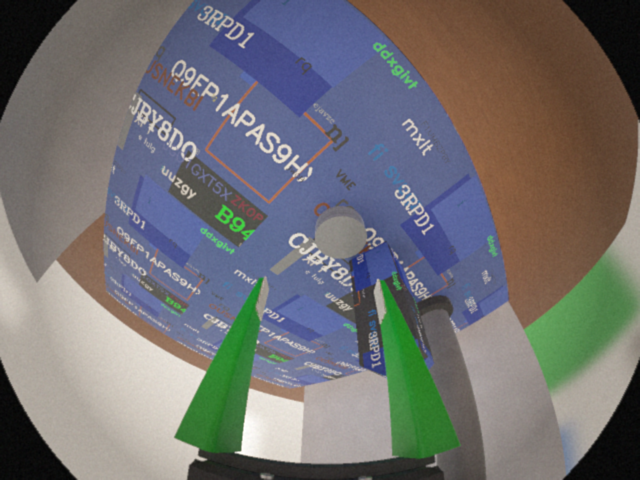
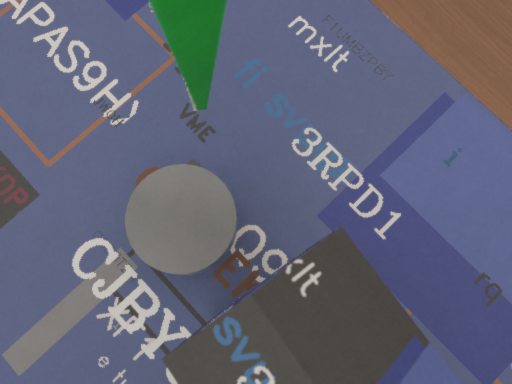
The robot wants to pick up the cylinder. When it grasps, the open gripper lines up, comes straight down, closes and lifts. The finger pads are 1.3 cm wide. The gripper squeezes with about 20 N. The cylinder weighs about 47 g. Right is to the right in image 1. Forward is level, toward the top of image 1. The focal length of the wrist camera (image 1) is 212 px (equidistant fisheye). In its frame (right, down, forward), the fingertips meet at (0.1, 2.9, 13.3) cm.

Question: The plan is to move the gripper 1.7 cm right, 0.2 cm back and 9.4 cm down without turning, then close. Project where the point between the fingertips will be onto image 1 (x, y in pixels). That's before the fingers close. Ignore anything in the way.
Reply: (339, 215)

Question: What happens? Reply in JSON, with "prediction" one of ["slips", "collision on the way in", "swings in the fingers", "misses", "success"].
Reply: {"prediction": "slips"}

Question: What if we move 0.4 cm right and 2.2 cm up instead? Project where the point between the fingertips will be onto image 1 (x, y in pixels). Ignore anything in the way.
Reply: (327, 314)

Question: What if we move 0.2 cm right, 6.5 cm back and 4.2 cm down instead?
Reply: (323, 297)

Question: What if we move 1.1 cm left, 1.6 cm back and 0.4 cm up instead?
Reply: (305, 304)

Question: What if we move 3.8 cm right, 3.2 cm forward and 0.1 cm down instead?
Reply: (389, 245)
